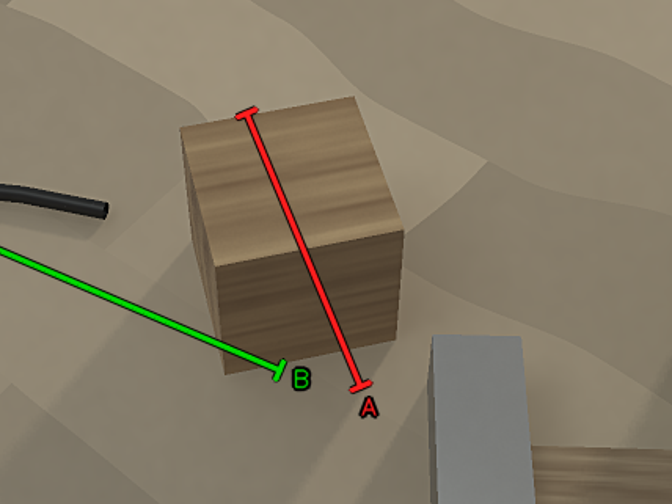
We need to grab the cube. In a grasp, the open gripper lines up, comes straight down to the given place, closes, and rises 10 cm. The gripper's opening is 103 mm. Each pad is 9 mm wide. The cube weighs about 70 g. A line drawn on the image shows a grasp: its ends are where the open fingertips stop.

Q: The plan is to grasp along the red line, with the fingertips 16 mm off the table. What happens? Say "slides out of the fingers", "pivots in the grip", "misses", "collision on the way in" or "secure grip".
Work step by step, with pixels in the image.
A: Open fingertips: (246, 113) and (360, 386)
Way in: clear.
The fingers overlap it by 33 mm from their tips.
Width at the pads: 49 mm
Once gripped, the pads press on it head-on.
Weight: about 70 g
Center of mass: (289, 235), 4 mm horizontally from the middle of where it's gripped
The pads can hold that.
Answer: secure grip
